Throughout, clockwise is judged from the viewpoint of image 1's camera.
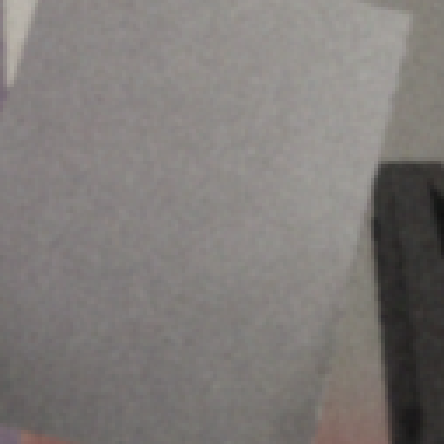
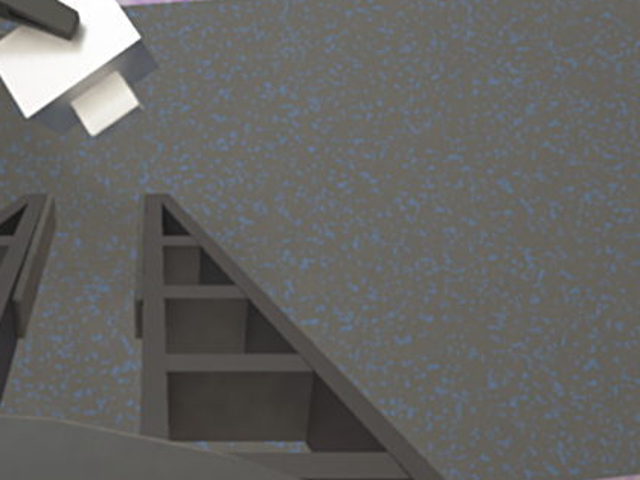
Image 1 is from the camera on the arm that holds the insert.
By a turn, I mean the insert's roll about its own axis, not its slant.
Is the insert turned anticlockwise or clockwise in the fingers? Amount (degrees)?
clockwise, 14°
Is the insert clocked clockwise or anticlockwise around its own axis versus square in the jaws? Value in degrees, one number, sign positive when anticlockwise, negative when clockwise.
-14
